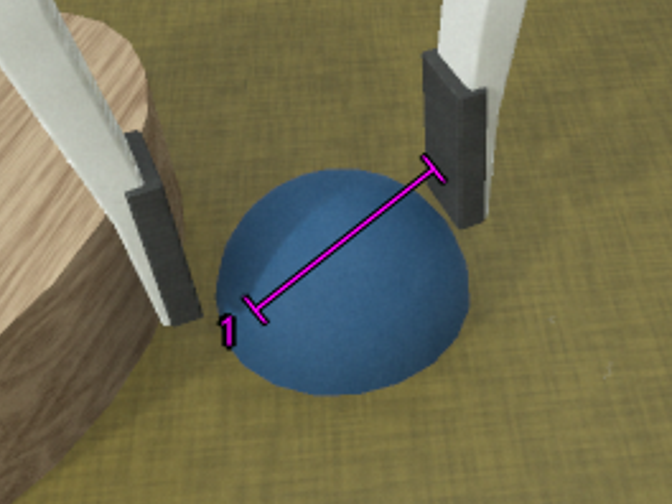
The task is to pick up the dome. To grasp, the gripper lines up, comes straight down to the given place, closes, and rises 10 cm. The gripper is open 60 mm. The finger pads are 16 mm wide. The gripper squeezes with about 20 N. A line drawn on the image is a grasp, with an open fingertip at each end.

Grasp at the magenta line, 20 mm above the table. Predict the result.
It slips out of the fingers as they lift.
